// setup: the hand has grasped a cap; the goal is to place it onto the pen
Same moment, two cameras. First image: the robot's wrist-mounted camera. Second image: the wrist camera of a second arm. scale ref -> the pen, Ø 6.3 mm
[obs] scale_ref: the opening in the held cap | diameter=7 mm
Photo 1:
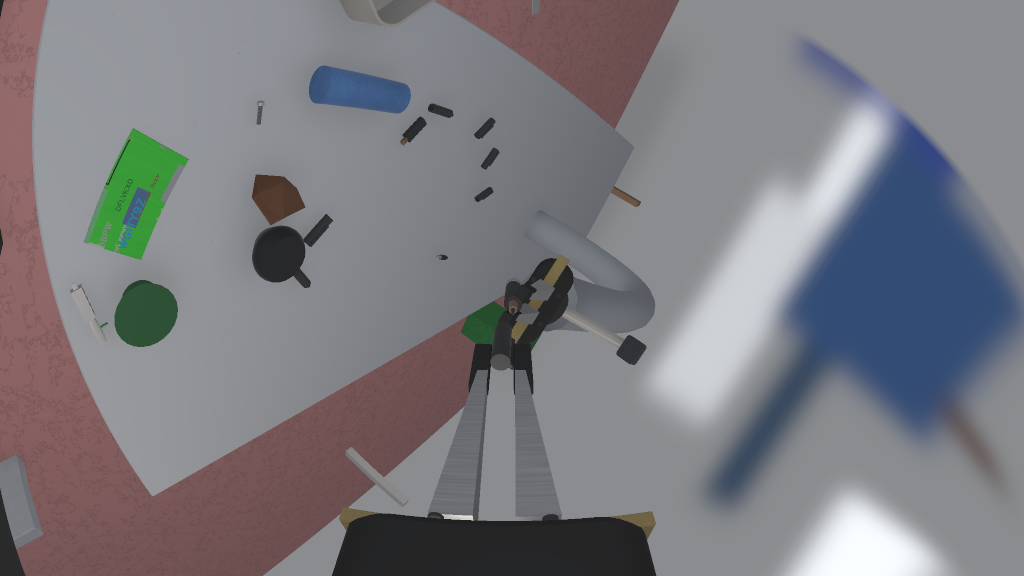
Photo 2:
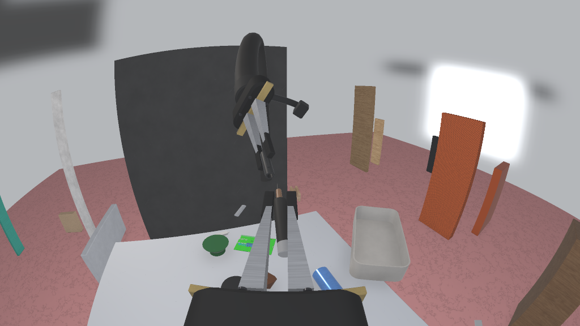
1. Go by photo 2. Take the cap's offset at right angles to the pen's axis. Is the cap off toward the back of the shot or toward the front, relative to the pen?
Toward the back
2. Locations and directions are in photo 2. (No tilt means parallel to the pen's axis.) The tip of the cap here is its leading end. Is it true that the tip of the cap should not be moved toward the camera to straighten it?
No
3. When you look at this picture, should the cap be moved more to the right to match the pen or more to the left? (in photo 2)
right
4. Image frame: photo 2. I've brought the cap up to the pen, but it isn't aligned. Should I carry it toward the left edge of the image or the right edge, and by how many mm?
The right edge, 7.3 mm
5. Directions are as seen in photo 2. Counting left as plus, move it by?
-7.3 mm
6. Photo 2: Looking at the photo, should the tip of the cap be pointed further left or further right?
It should be pointed further left.
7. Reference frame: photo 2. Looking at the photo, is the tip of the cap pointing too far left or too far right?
It's pointing too far right.
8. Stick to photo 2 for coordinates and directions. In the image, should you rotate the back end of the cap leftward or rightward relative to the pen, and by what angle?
Rightward, 8°
